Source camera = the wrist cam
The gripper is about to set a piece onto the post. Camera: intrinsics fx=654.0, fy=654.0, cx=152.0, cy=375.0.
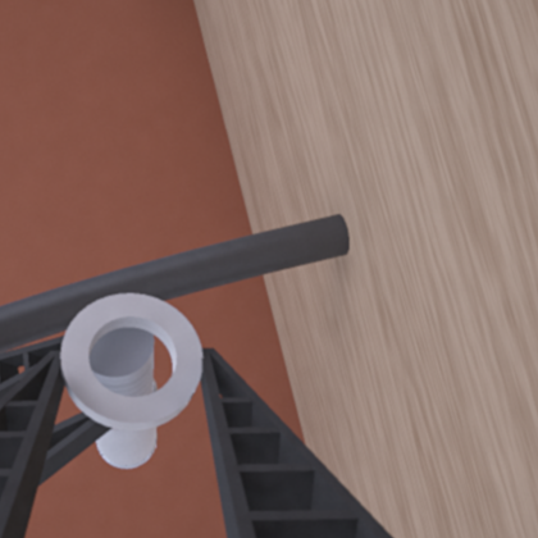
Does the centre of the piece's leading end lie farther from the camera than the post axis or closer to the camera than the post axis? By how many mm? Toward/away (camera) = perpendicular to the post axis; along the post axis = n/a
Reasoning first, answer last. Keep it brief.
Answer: Leading end at [130, 365], post at [114, 340]
Gap along the axis ≈ 2.4 mm
Pushed straight on, it lands at [131, 369]
Its miss has a component of 30.7 px closer to the camera
Scale that way ≈ 4.85 px/mm
Offset = 30.7 / 4.85 = 6.3 mm
Answer: Closer, 6.3 mm

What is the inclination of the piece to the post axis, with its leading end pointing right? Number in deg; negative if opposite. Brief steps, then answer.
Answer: Leading end at [130, 365]
10 mm back along its center line: [135, 342]
If it were straight, that would be at [129, 345]
The difference has a component of 6.2 px right
At about 5.78 px/mm, that's 6.2 / 5.78 = 1.1 mm
Its back end leans asin(1.1 / 10) = 6° that way, so its leading end points left
Answer: -6
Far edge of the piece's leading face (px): [124, 304]
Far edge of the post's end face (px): [111, 305]
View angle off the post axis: 23°
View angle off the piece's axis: 24°
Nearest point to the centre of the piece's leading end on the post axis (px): [114, 335]
